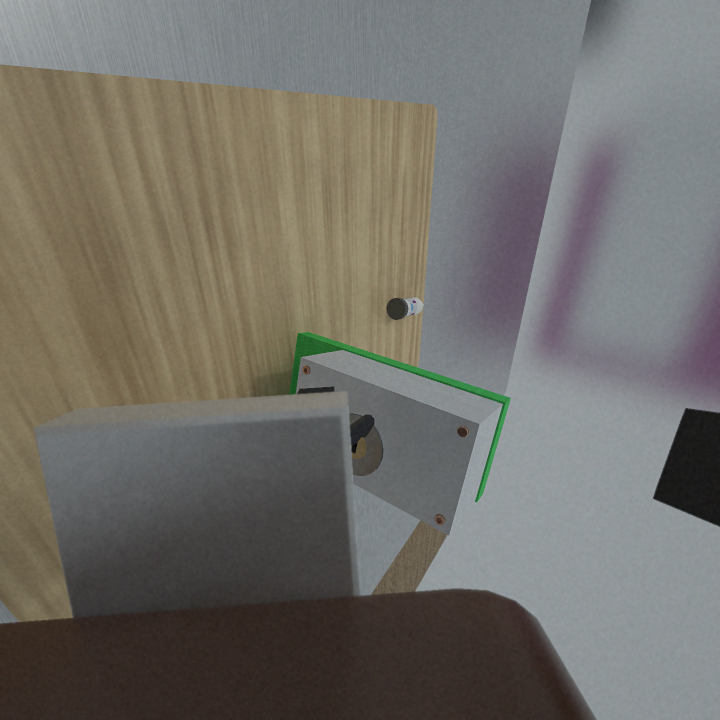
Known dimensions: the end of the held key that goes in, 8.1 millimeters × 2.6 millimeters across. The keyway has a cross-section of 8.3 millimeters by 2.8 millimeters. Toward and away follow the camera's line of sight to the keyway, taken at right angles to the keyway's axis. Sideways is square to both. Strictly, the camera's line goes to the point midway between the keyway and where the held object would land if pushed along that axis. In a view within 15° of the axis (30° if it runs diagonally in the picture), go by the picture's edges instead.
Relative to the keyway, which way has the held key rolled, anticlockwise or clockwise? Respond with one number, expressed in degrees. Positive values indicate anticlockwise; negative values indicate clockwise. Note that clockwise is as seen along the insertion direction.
14
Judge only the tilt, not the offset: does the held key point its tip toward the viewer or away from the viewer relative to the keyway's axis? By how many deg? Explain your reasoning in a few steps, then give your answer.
If it were straight, the held key would be seen about 35° from end-on
It's seen about 33° from end-on
Its tail end leans 35 - 33 = 2° toward the viewer, so its tip points away from the viewer
=> 2° away
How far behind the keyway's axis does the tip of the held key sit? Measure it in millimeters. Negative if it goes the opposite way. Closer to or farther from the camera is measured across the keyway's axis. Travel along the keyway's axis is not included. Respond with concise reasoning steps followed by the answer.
Tip at [372, 421], keyway at [354, 445]
Gap along the axis ≈ 9.6 mm
Pushed straight in, it lands at [382, 415]
Its miss has a component of 38.3 px toward the viewer
Scale that way ≈ 1.68 px/mm
Offset = 38.3 / 1.68 = 22.8 mm
=> -22.8
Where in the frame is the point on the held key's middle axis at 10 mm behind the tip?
[361, 428]
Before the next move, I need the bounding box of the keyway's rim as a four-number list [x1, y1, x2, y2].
[350, 436, 358, 453]
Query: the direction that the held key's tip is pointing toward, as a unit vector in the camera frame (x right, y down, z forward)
[0.47, -0.19, 0.86]
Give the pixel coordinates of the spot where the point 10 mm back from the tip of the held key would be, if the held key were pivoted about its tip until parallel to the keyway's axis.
[359, 427]
